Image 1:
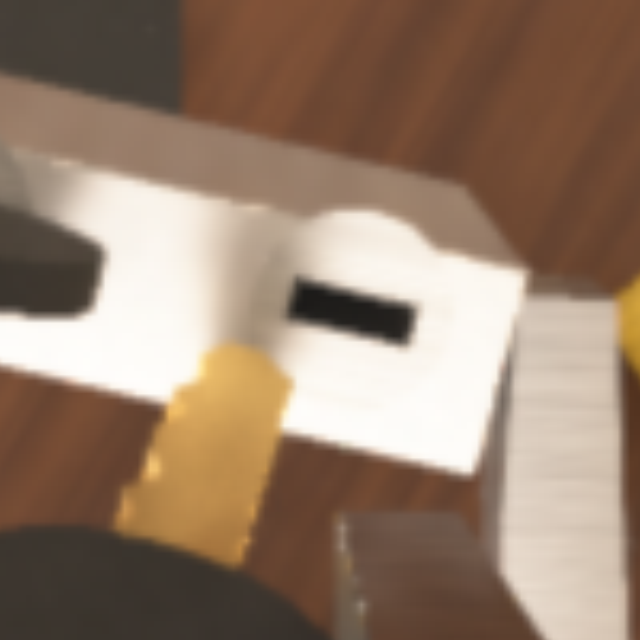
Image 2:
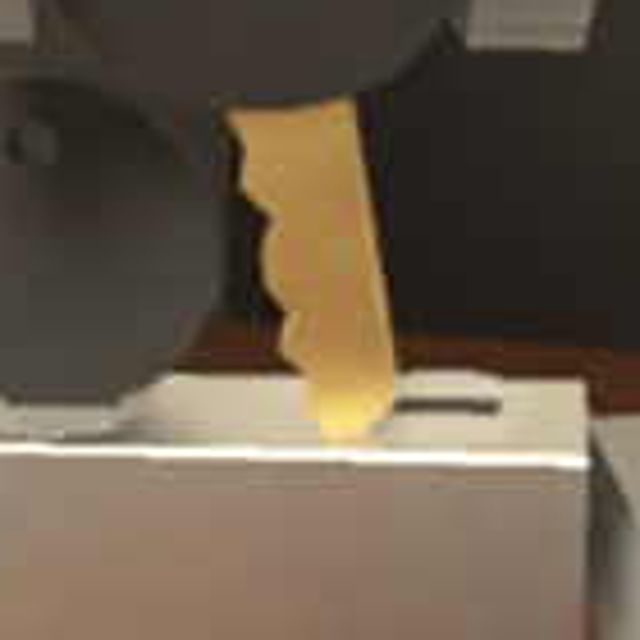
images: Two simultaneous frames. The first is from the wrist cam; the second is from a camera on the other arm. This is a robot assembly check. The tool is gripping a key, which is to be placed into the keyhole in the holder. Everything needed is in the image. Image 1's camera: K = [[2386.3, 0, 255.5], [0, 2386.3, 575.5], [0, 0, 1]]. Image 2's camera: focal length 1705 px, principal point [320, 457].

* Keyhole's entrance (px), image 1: [352, 312]
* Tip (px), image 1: [240, 362]
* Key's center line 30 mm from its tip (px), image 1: [159, 574]
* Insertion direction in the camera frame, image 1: [0.01, -0.26, 0.97]
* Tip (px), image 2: [346, 423]
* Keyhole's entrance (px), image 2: [441, 406]
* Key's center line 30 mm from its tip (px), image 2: [281, 86]
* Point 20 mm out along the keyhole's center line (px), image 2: [440, 163]
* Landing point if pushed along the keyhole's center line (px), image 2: [346, 431]
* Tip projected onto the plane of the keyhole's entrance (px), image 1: [240, 360]
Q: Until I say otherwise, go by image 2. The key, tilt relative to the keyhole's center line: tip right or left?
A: Right
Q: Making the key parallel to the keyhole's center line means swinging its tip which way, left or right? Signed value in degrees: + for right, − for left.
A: -6
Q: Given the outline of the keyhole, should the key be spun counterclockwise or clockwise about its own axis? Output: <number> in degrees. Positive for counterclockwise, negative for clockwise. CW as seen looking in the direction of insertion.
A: 1
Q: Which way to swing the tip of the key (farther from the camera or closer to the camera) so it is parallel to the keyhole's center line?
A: Closer
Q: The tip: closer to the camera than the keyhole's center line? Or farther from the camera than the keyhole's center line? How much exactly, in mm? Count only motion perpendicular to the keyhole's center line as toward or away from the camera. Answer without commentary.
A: Closer, 4.6 mm
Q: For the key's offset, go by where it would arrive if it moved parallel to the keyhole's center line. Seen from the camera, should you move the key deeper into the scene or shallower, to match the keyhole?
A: Deeper
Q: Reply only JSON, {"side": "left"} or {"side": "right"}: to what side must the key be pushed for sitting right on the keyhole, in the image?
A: {"side": "right"}
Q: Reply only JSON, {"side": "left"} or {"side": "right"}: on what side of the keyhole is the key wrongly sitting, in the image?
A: {"side": "left"}
